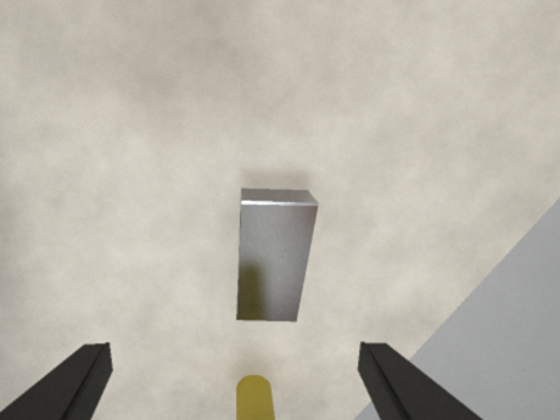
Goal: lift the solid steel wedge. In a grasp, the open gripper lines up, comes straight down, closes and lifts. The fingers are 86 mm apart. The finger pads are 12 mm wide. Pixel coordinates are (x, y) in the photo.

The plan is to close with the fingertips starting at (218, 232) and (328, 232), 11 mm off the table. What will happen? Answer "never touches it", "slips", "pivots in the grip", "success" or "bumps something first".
success
